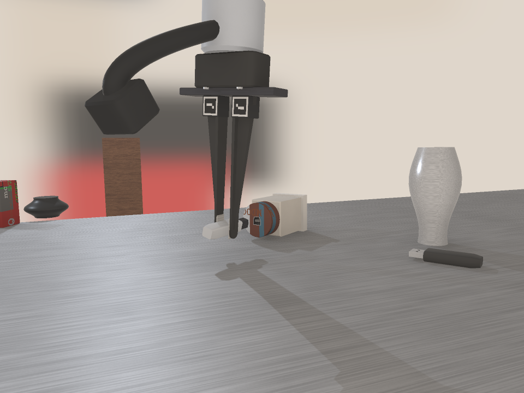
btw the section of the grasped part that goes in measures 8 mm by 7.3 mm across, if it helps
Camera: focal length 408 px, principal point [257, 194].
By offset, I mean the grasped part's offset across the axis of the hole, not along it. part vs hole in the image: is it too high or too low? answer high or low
high
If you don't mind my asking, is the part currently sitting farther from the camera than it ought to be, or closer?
closer
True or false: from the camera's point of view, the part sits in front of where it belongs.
True
